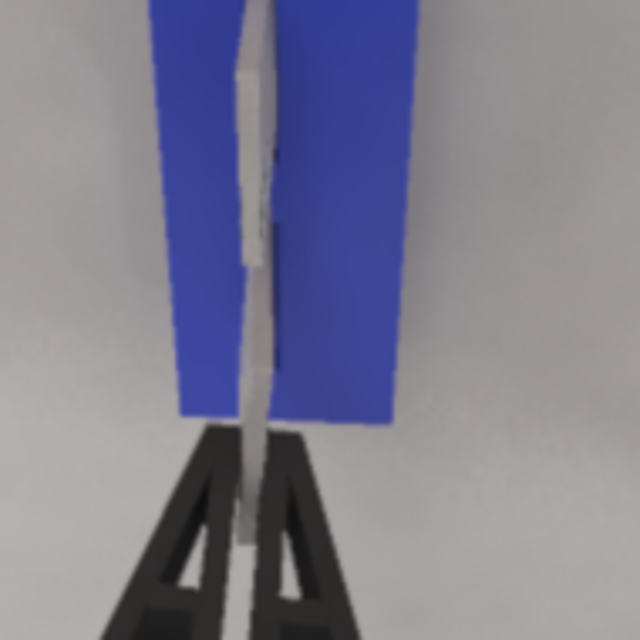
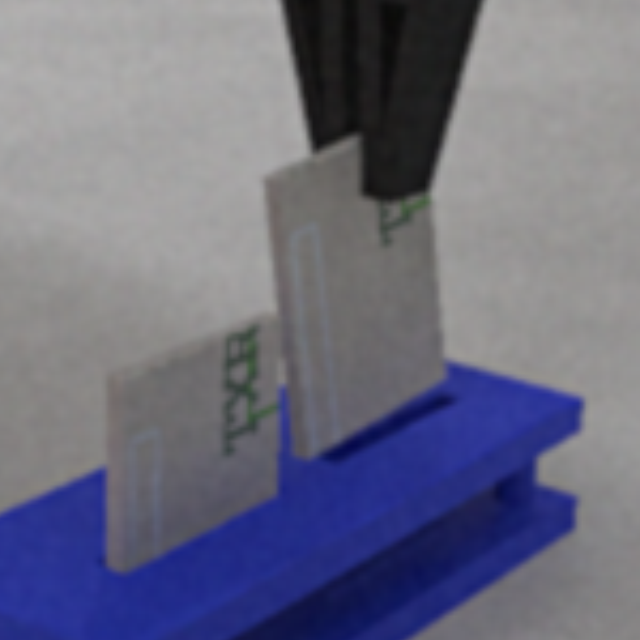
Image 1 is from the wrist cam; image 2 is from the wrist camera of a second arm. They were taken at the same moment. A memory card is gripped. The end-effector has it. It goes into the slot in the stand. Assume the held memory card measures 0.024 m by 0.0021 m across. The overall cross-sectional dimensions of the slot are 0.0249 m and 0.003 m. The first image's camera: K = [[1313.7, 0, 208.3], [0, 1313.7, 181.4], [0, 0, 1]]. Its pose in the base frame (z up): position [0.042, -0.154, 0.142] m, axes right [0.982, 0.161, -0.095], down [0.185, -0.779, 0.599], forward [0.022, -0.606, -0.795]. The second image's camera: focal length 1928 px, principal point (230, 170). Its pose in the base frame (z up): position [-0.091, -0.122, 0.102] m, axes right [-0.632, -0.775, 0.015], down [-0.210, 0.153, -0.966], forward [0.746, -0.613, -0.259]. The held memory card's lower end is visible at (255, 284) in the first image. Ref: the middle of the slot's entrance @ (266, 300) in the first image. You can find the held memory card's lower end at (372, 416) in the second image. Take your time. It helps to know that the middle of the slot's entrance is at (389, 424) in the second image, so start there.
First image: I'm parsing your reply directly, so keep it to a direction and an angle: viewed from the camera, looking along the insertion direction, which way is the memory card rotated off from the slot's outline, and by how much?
clockwise 5°
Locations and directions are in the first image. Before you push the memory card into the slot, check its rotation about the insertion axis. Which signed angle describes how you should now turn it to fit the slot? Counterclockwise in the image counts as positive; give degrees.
+5°
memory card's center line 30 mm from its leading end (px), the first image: (253, 449)
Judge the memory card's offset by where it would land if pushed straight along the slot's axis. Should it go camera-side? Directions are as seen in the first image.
No.
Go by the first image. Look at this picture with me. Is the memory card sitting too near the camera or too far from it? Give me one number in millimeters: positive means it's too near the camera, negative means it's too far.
+5.0 mm
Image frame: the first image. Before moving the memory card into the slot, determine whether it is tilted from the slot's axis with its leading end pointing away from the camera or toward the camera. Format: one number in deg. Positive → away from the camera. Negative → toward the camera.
7
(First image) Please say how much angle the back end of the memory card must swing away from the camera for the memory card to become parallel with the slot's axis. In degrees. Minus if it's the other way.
7
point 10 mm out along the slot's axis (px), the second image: (392, 342)
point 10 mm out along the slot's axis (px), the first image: (261, 355)
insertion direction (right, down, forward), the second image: [-0.01, 0.97, 0.26]
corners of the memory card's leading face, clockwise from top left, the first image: (253, 201), (270, 202), (256, 362), (240, 361)
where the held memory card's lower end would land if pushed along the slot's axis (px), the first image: (256, 269)
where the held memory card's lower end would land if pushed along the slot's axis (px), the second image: (371, 440)
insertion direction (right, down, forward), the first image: [0.09, -0.60, 0.80]
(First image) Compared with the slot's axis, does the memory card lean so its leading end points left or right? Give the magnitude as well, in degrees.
left, 3°
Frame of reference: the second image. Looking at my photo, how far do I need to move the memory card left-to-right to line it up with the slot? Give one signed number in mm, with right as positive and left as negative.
+1.9 mm
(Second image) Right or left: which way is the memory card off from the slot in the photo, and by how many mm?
Left, 1.9 mm
